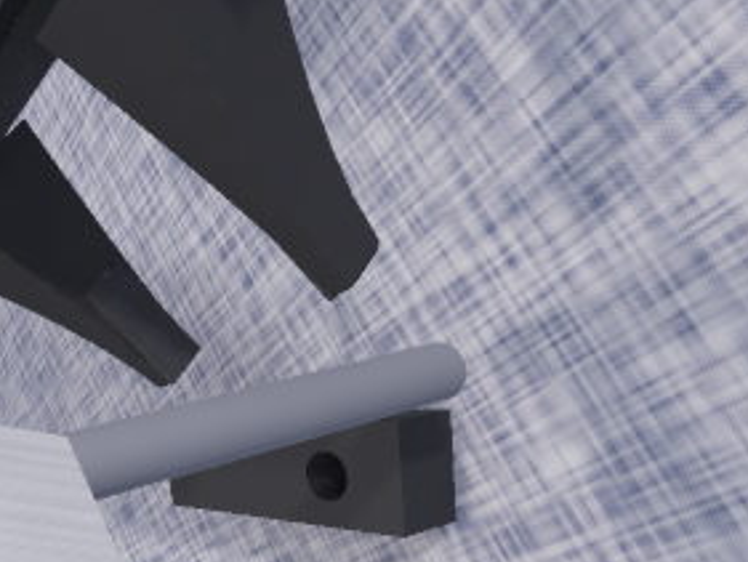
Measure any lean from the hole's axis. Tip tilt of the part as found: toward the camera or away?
As found, the tip is tilted 2° toward the camera.
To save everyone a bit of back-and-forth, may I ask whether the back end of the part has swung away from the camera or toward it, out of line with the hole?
Away
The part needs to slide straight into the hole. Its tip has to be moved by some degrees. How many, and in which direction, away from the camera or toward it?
2 degrees, away from the camera.
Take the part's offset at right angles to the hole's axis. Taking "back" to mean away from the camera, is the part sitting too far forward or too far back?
too far forward
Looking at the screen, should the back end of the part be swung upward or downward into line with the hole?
upward
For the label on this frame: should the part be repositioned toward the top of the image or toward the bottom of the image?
Bottom
